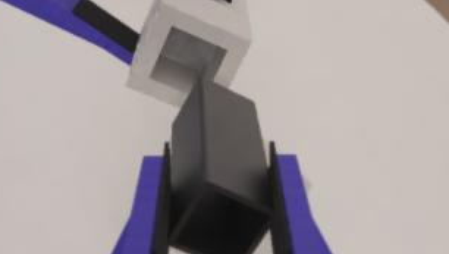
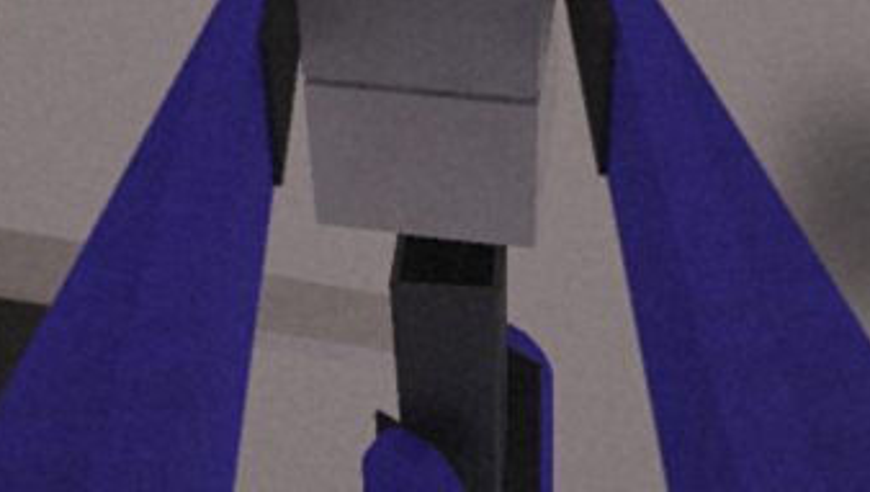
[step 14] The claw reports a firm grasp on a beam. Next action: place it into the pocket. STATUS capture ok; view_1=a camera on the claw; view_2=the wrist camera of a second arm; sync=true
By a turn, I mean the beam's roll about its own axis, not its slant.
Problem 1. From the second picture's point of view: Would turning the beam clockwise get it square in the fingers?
Yes

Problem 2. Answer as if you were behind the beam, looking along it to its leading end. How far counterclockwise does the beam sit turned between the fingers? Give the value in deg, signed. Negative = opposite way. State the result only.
-29

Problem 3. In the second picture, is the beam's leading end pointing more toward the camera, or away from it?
Toward
